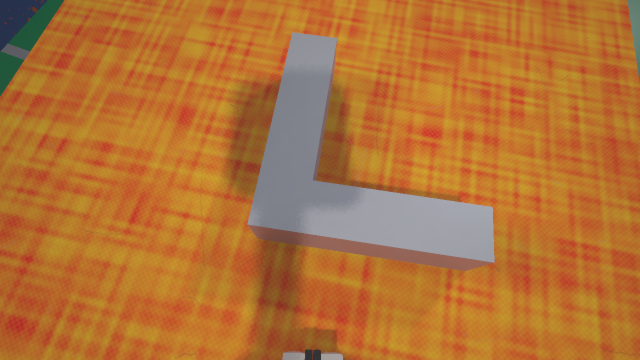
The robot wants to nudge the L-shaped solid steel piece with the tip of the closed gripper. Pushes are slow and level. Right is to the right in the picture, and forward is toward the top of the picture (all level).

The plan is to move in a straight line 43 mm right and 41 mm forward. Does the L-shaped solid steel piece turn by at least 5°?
Yes.
